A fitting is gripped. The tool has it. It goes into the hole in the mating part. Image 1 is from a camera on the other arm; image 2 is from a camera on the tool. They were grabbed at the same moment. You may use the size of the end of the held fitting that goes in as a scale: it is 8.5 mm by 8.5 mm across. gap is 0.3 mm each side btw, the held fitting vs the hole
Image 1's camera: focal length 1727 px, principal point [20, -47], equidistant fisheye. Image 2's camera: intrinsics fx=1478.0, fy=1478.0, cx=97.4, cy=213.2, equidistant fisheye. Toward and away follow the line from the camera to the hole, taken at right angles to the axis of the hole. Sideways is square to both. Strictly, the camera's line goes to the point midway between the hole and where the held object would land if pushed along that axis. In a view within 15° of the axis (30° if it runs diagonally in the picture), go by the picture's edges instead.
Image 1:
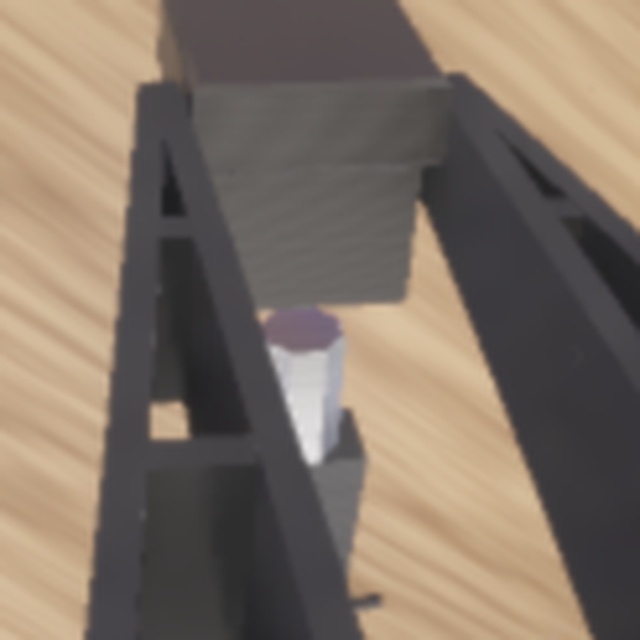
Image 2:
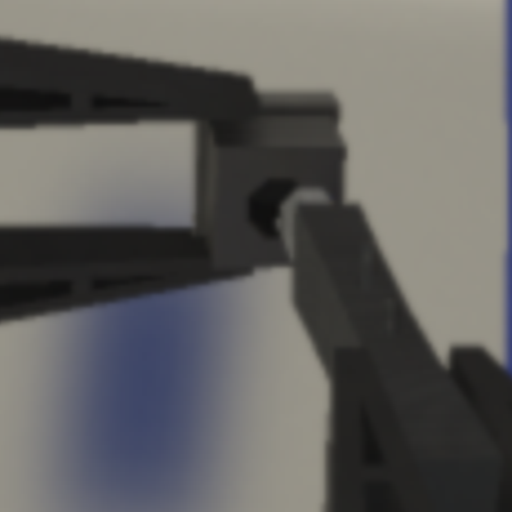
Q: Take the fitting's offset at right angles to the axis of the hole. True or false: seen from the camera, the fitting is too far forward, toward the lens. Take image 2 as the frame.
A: True
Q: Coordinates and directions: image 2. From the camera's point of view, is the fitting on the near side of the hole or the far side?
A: The near side.
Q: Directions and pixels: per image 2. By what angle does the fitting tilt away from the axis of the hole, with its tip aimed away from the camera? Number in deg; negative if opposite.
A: +1
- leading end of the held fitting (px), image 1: [301, 329]
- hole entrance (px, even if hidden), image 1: [282, 255]
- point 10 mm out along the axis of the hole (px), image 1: [275, 339]
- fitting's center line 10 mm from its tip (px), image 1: [297, 405]
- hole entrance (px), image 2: [279, 209]
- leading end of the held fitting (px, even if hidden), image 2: [308, 216]
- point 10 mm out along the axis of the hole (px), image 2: [287, 234]
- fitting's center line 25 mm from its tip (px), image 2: [339, 283]
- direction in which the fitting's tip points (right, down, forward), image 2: [-0.03, -0.34, 0.94]
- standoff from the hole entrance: 10.8 mm
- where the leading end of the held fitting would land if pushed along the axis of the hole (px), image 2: [298, 189]
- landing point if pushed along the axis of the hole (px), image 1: [309, 239]
